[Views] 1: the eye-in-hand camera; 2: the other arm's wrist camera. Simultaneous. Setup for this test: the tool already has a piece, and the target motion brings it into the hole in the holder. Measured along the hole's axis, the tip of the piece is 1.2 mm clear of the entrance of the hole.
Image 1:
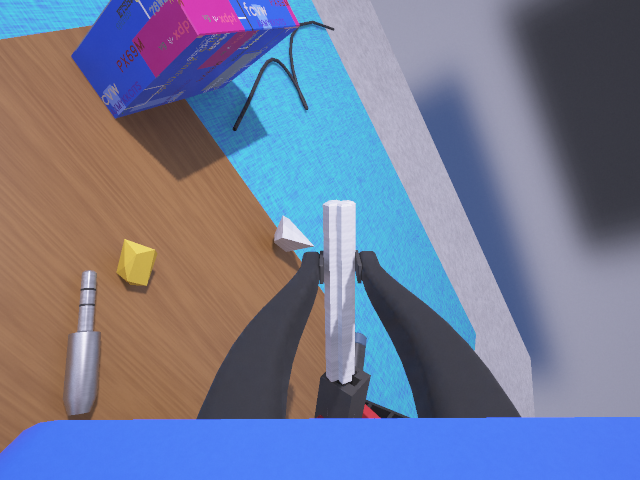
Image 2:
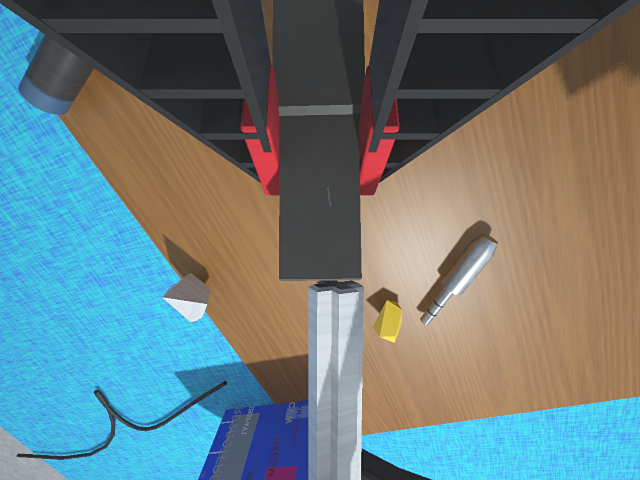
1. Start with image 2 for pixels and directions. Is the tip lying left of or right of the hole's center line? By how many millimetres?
Right, 3.7 mm
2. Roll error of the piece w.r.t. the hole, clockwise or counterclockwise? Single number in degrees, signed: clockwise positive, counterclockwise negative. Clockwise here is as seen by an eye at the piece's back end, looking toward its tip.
+27
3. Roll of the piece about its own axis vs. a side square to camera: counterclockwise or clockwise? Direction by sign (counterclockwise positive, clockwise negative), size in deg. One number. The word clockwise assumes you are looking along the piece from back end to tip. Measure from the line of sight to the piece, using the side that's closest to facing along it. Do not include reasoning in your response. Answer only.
-28
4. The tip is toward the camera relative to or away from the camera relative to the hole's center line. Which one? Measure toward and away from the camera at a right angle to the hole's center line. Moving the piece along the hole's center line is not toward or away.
Away
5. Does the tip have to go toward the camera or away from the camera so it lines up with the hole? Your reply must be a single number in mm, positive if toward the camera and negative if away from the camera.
+1.1
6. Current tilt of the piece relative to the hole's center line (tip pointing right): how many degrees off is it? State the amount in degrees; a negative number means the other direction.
+1
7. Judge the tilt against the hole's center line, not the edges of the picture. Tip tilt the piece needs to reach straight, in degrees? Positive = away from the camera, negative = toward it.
+10°
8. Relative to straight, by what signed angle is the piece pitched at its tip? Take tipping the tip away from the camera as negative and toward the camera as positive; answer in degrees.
+10°
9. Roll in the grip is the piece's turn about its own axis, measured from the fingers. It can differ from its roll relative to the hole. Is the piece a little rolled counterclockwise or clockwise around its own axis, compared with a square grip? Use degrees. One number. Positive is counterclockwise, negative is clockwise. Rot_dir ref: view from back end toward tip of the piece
+28
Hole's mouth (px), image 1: (346, 375)
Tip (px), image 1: (340, 376)
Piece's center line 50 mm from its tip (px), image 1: (339, 279)
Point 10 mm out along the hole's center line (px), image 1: (349, 359)
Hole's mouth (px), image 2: (321, 279)
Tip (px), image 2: (336, 283)
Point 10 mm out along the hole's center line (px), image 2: (321, 320)
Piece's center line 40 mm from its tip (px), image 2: (335, 435)
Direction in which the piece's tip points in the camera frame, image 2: [0.00, -1.00, -0.08]
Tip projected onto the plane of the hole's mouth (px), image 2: (336, 279)
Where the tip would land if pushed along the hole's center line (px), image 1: (340, 378)
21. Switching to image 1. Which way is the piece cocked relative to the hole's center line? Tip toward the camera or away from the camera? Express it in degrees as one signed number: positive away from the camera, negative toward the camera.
-5
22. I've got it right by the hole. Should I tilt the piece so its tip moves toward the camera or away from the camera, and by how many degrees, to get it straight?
Tip away from the camera, 5°
